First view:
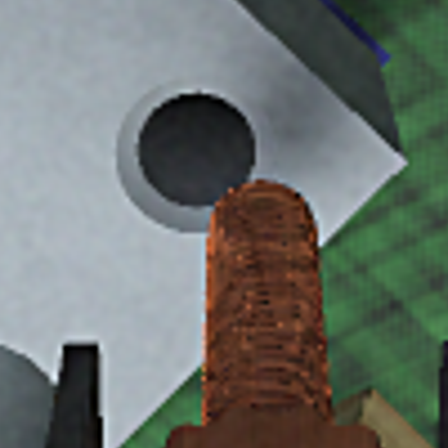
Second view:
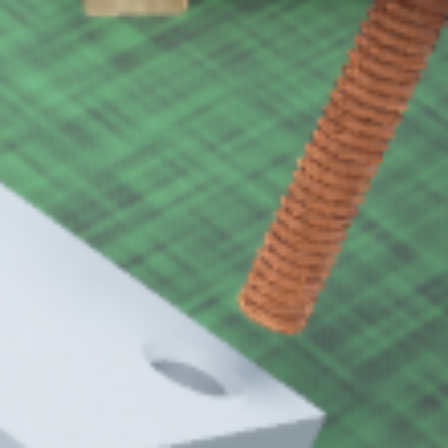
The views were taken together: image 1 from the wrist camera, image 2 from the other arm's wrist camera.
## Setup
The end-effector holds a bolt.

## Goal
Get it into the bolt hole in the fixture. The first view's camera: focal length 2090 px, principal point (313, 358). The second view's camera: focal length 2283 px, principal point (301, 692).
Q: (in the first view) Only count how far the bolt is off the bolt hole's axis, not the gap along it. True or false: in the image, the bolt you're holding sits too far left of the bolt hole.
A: False
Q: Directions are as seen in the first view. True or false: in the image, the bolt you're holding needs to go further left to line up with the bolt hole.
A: True
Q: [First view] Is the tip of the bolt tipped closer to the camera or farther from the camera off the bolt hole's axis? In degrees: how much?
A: closer, 4°
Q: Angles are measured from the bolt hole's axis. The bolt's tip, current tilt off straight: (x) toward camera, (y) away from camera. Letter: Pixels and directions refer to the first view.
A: x
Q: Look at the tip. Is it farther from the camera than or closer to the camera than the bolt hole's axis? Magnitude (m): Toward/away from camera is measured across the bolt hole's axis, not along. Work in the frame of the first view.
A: farther, 0.0031 m
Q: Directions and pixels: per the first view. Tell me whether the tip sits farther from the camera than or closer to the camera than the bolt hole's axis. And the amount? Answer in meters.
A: farther, 0.0031 m
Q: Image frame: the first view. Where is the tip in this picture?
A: (262, 228)
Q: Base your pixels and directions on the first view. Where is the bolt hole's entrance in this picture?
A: (196, 156)
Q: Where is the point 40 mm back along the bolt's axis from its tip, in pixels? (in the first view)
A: (268, 437)
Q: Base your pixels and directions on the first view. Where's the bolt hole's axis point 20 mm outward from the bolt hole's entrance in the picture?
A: (192, 221)
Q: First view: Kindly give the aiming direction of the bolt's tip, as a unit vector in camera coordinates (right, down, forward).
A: [-0.03, -0.44, 0.90]
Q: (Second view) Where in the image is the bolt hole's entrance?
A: (193, 368)
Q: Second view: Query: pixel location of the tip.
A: (269, 314)
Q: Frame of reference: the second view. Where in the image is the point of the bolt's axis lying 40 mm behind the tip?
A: (392, 46)
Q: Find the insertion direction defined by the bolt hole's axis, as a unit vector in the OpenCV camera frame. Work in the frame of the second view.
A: [-0.39, 0.80, 0.46]
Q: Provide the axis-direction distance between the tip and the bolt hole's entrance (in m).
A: 0.0122 m
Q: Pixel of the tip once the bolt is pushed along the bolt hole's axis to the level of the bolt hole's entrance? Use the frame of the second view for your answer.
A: (236, 392)
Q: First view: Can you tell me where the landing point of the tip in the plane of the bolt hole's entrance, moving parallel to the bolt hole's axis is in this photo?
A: (260, 189)
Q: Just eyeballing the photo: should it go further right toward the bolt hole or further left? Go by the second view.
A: It should go further left.
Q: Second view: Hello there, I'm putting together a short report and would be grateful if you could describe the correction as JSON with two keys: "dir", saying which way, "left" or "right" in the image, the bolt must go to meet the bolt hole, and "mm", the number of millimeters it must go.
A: {"dir": "left", "mm": 6.6}
